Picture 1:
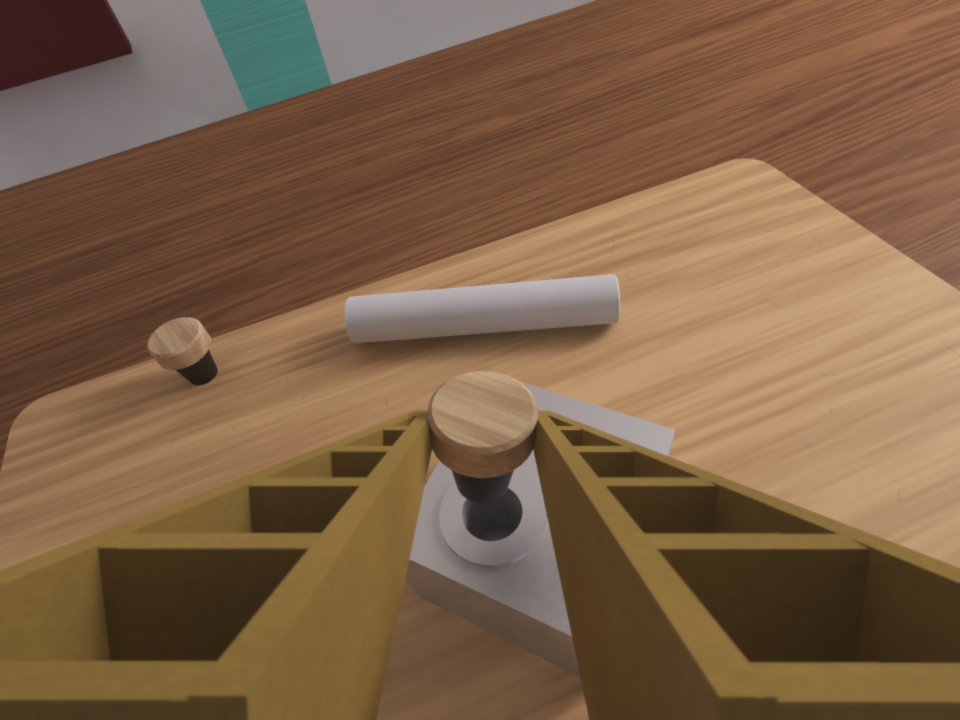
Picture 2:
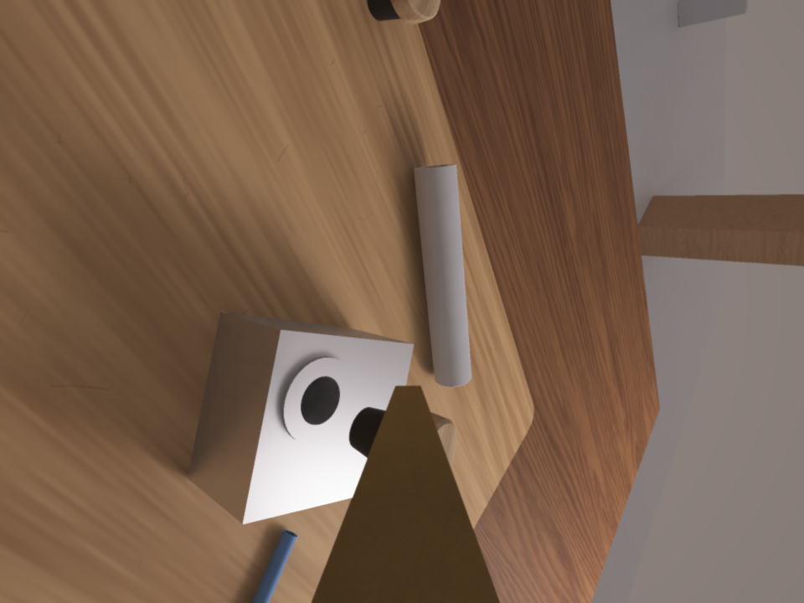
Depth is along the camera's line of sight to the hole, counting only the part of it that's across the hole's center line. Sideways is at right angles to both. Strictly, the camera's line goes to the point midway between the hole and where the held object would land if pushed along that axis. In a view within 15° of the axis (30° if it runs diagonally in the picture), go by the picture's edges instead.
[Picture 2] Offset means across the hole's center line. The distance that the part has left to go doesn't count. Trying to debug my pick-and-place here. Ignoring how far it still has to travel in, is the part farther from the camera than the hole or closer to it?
Closer

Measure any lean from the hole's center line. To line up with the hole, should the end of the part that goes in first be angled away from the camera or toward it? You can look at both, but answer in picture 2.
away

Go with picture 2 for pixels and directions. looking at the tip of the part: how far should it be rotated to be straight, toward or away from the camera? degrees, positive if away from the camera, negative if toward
+9°

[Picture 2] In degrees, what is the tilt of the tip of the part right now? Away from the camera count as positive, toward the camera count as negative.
-9°

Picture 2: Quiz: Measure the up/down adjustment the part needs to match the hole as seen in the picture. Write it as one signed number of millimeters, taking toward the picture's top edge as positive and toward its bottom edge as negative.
+2.5 mm
